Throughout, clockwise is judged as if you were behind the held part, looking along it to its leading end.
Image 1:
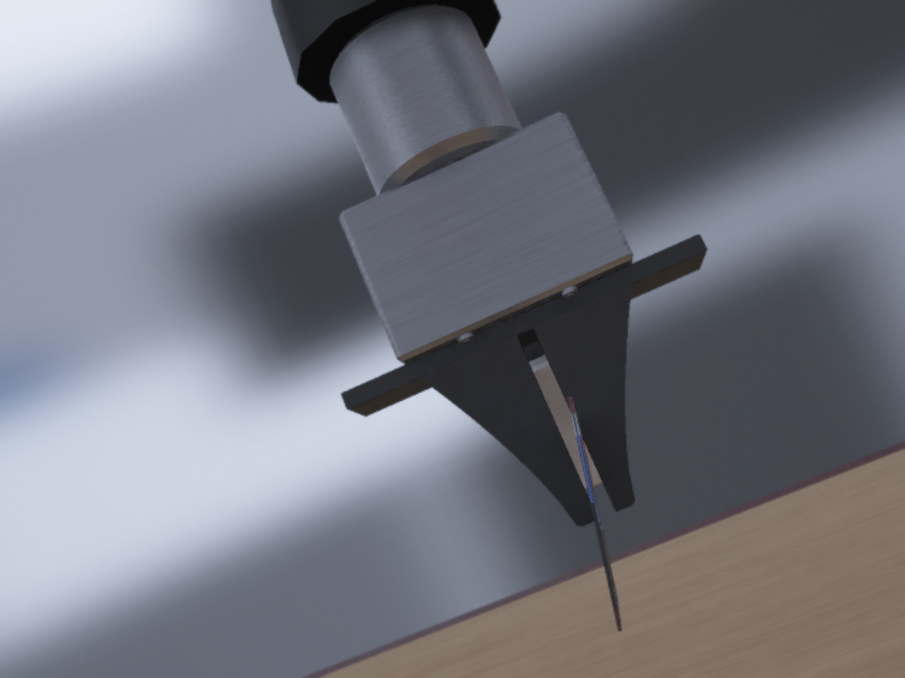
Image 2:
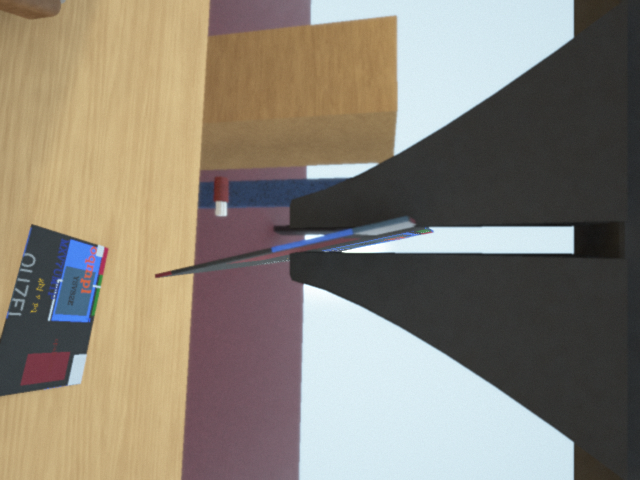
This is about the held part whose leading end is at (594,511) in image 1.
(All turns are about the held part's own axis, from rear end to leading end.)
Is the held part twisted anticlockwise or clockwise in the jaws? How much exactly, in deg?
12° anticlockwise
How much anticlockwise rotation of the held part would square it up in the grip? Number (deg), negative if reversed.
-12
